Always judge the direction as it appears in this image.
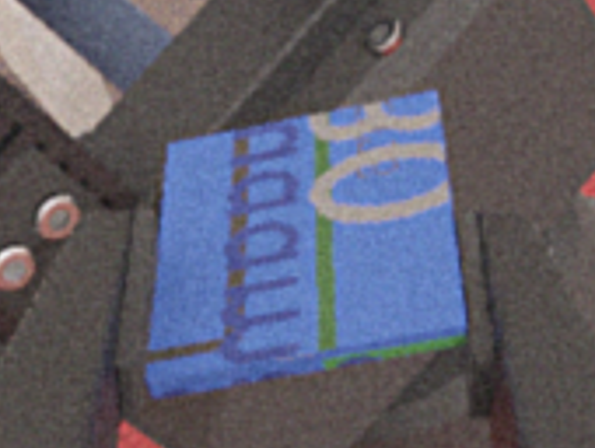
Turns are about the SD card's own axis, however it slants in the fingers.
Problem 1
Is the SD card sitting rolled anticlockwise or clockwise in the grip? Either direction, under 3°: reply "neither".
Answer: Anticlockwise
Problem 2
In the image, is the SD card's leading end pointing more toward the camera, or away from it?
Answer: Away
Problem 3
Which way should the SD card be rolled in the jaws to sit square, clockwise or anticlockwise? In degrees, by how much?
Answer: 13° clockwise
